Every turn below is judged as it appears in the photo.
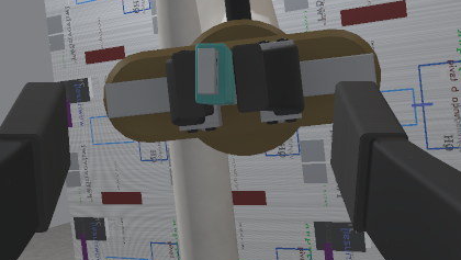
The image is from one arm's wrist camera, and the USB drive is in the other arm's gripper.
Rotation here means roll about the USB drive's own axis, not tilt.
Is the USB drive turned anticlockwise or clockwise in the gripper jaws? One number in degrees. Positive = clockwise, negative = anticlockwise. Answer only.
6
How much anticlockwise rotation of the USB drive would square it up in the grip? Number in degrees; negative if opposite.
6
